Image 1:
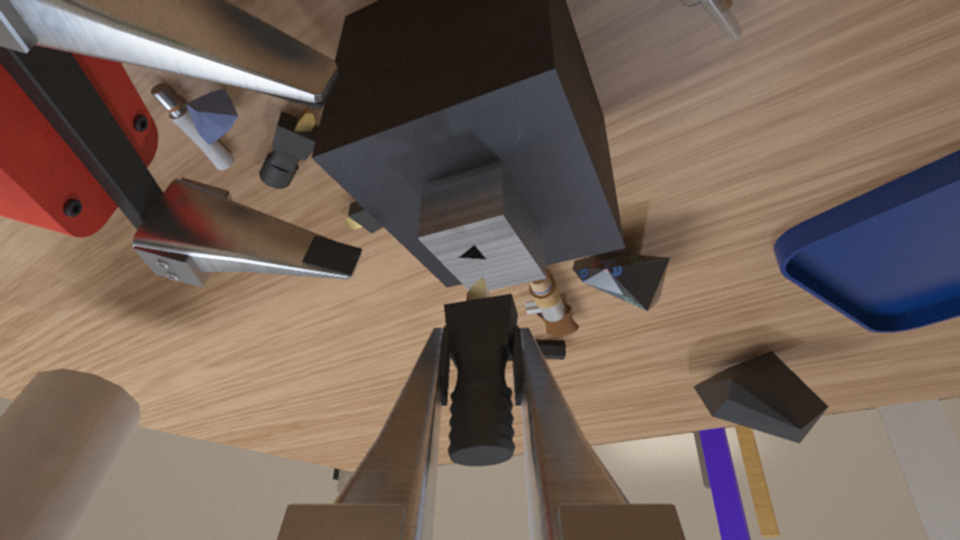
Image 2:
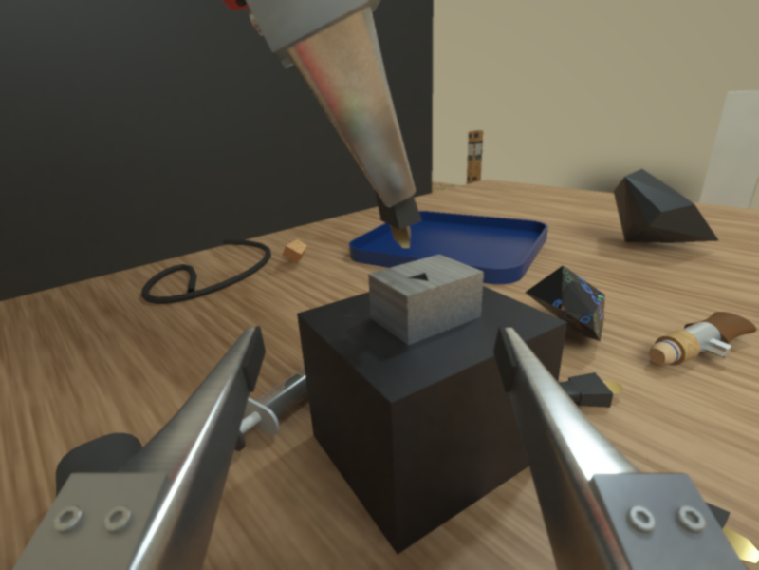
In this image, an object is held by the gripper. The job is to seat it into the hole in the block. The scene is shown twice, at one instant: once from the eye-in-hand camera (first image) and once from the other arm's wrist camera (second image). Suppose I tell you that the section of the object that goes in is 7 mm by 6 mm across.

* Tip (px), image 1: [481, 280]
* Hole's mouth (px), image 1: [473, 254]
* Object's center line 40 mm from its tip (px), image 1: [481, 418]
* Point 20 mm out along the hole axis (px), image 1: [471, 317]
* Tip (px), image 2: [407, 246]
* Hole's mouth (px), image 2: [420, 277]
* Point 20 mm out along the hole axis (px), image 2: [420, 223]
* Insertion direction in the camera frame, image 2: [0.04, 0.92, 0.40]
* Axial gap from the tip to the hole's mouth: 11.1 mm
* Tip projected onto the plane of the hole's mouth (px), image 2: [407, 275]
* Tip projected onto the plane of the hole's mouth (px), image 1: [481, 246]
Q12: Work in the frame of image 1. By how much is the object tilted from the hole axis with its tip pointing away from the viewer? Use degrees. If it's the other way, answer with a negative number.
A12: 13
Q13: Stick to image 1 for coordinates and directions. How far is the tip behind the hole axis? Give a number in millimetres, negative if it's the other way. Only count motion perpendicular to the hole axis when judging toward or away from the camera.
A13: -4.1
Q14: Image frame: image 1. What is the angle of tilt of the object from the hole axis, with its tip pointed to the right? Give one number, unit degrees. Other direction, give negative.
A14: 0
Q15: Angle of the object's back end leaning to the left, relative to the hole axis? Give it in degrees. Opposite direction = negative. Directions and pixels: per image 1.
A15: 0
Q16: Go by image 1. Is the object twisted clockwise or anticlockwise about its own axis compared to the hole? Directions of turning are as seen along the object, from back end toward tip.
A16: Clockwise
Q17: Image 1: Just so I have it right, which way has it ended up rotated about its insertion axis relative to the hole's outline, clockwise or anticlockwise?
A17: Clockwise
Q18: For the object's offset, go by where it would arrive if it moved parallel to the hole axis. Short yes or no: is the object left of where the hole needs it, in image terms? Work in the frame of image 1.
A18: No
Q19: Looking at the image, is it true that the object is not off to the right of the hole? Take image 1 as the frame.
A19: No
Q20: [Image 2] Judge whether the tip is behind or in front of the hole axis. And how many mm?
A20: Behind, 1.5 mm
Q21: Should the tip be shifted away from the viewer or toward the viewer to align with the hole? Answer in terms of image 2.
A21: Toward
